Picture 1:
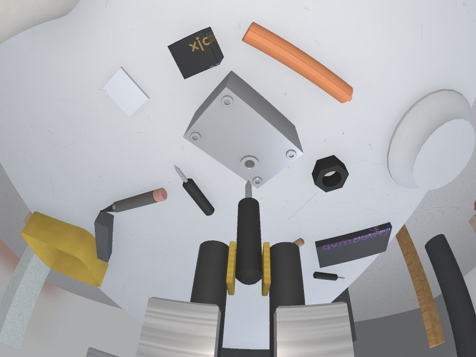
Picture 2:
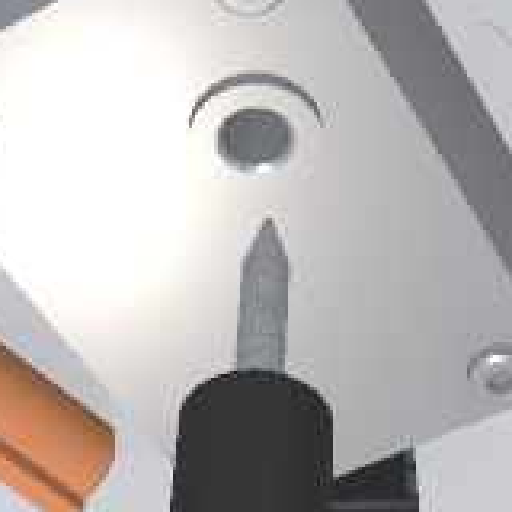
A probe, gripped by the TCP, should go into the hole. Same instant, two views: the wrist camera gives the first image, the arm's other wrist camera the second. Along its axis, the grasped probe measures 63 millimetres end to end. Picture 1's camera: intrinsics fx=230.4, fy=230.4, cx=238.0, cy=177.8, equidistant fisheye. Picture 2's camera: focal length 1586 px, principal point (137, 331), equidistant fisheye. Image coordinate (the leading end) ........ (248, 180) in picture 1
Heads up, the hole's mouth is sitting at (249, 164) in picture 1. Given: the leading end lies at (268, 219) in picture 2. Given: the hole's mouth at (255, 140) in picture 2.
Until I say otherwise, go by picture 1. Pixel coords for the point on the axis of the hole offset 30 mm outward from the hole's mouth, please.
(248, 200)
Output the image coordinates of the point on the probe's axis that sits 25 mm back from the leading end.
(248, 211)
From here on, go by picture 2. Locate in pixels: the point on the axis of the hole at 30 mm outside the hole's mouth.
(258, 383)
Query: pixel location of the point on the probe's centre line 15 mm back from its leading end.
(260, 359)
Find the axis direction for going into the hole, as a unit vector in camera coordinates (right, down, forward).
[0.05, -0.66, 0.75]
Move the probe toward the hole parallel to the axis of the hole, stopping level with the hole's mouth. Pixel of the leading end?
(266, 128)
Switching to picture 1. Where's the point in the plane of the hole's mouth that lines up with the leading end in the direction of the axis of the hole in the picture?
(248, 166)
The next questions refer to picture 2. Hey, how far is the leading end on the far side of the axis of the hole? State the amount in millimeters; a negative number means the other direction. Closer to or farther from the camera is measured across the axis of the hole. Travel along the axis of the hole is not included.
-1
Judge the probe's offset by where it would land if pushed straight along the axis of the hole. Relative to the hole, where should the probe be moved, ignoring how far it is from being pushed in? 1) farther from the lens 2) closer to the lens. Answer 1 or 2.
1
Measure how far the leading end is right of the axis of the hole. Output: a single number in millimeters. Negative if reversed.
1
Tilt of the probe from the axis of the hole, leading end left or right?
Right
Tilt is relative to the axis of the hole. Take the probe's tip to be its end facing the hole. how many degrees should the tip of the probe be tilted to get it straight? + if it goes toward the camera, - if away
-4°
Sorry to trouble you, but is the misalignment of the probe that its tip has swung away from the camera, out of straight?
No
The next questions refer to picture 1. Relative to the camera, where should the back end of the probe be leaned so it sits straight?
Away from the camera
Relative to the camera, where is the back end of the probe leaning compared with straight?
Toward the camera
